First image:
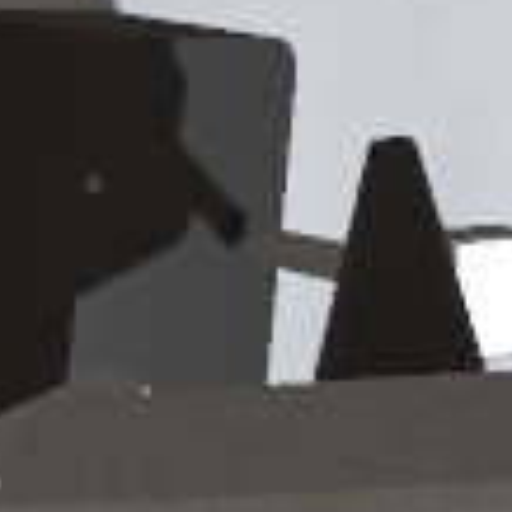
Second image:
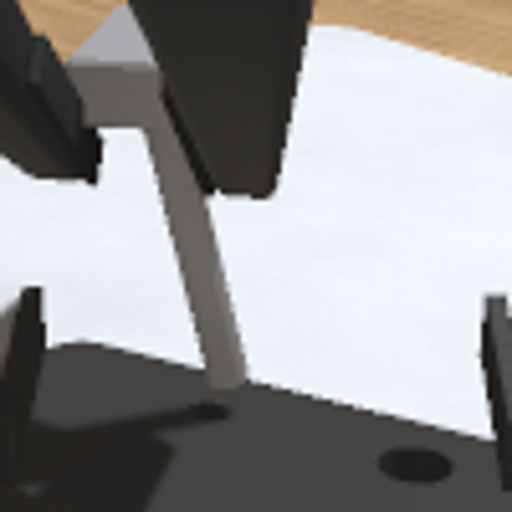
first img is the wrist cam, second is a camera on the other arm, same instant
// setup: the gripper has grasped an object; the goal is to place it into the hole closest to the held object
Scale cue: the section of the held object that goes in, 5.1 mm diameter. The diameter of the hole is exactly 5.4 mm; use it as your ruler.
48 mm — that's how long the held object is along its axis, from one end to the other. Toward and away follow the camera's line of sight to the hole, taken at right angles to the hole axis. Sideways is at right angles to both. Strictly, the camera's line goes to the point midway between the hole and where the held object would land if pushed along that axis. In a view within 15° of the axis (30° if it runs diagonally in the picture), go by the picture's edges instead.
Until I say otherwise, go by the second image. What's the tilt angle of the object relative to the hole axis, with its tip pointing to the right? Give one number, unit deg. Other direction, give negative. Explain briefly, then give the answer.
Tip at [228, 377]
30 mm back along its center line: [176, 170]
If it were straight, that would be at [237, 145]
The difference has a component of 59.5 px to the left
At about 8.64 px/mm, that's 59.5 / 8.64 = 6.9 mm
Its tail end leans asin(6.9 / 30) = 13° that way, so its tip points to the right
Answer: 13
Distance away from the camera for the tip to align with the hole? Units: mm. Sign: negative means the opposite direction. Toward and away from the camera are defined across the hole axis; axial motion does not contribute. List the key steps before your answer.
The second image: tip at [228, 377], hole at [207, 412]
The first image: tip at [263, 245], hole at [233, 225]
Let g be the gap along the axis, d the offset away from the second image's camera, and s the offset to the right in the second image
s ≈ 2.4 mm
In the second image it looks 4.4 mm out along the axis: 0.89 g + 0.45 d = 4.4
In the first image it looks 1.5 mm across the axis (down is positive): -0.67 d + 0.74 s = 1.5
Solving: g = 4.7 mm, d = 0.4 mm
Answer: -0.4
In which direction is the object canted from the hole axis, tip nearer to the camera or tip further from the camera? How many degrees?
Further, 11°
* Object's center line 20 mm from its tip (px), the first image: [349, 264]
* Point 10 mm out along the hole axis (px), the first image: [287, 241]
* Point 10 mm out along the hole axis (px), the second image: [210, 338]
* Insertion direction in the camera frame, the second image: [-0.04, 0.92, 0.40]
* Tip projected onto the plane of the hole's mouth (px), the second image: [227, 411]
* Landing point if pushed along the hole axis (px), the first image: [239, 238]
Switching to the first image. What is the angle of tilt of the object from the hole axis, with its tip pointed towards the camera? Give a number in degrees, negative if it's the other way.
-17
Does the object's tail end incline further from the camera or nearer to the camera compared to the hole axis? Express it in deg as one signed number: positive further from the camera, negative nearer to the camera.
-17
